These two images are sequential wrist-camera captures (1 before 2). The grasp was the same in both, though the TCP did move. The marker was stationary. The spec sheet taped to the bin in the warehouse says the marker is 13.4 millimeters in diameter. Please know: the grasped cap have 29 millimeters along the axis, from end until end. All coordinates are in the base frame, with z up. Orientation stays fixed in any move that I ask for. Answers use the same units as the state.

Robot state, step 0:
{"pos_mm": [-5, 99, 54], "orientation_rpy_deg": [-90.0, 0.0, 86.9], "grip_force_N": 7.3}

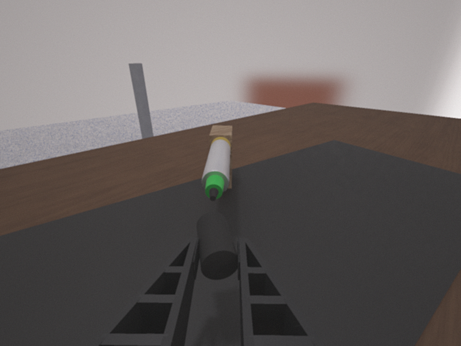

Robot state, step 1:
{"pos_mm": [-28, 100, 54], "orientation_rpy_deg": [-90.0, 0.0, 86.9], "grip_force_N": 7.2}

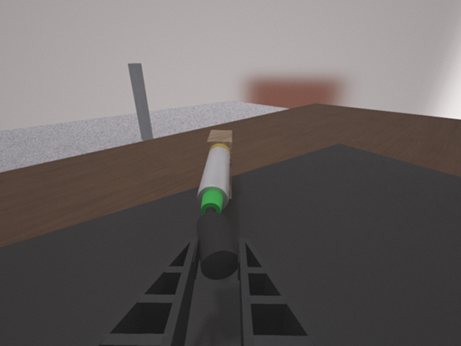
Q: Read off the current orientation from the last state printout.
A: [-90.0, 0.0, 86.9]

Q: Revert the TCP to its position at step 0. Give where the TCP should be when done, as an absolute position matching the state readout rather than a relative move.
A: [-5, 99, 54]
